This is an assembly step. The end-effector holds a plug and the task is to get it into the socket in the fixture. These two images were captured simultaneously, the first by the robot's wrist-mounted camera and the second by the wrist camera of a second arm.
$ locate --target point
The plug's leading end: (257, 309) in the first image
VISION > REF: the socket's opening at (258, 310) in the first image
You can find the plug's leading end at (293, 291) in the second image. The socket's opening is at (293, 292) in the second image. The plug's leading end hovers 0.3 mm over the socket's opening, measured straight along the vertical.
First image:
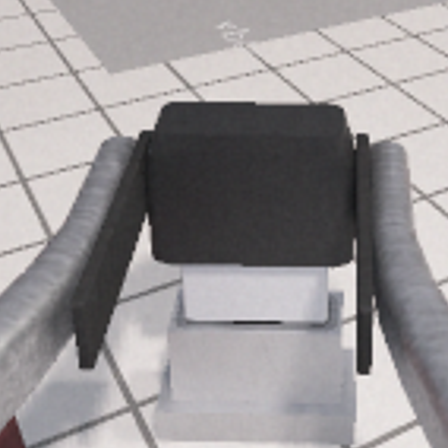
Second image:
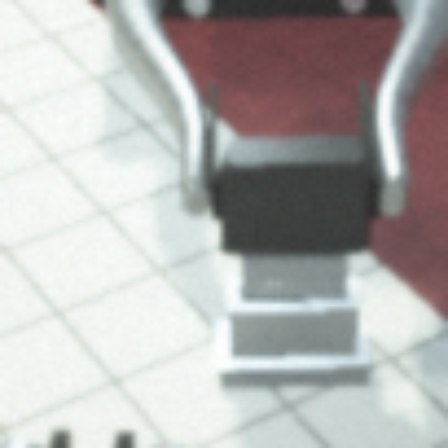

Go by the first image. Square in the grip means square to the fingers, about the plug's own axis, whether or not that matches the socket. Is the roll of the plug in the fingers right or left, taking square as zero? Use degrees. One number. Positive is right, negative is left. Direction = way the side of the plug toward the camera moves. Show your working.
Across its tip, its midline runs from (187, 308) to (327, 311)
Square in the fingers, that would run from (187, 308) to (327, 311)
So it's rolled about 0°
=> 0
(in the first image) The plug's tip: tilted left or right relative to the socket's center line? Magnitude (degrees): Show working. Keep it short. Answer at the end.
Tip at (257, 309)
20 mm back along its center line: (253, 185)
If it were straight, that would be at (254, 182)
The difference has a component of 1.1 px left
At about 8.0 px/mm, that's 1.1 / 8.0 = 0.1 mm
Its rear end leans asin(0.1 / 20) = 0° that way
=> 0°
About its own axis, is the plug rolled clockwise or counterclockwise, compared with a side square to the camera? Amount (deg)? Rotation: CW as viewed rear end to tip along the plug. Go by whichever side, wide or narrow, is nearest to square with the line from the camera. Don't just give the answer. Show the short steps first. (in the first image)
Across its tip, its midline runs from (187, 308) to (327, 311)
Square to the camera, that would run from (186, 314) to (327, 305)
So it's rolled about 7° clockwise
=> Clockwise, 7°
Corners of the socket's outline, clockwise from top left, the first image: (189, 296), (330, 299), (329, 325), (183, 322)
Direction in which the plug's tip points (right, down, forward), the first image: [-0.02, 0.91, 0.42]
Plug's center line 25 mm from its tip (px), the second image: (295, 173)
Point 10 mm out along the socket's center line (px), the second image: (293, 248)
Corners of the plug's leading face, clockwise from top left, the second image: (239, 284), (346, 282), (348, 298), (239, 300)
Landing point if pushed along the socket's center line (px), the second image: (293, 292)
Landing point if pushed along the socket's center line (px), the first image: (257, 311)
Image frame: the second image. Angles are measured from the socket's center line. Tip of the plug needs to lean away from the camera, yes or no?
Yes
